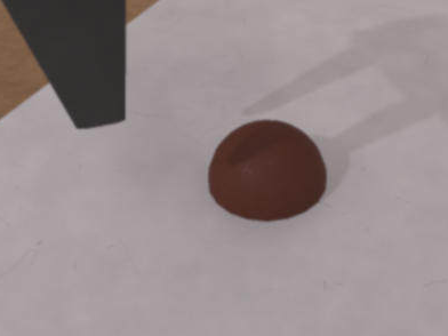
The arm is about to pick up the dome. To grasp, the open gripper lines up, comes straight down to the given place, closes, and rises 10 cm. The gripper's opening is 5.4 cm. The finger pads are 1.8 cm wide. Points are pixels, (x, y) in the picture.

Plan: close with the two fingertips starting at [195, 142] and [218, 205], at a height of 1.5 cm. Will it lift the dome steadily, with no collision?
No
